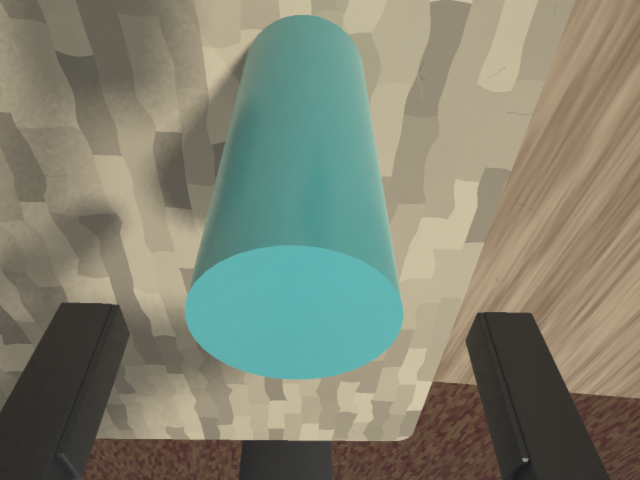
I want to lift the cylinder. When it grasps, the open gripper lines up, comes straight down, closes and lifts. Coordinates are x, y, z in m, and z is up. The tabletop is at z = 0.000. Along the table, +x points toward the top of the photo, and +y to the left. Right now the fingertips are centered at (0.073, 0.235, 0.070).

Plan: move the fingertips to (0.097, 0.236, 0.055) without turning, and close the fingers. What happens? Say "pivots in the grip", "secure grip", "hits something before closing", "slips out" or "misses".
secure grip
